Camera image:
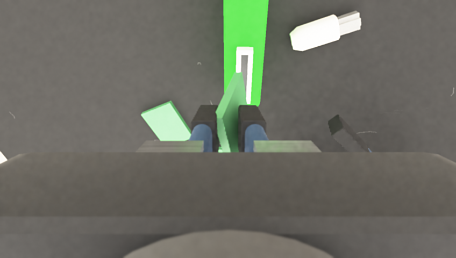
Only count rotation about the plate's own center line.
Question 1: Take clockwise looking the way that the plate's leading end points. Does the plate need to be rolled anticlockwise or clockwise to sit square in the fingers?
Clockwise
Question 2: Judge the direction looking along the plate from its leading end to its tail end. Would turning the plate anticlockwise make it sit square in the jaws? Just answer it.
Yes
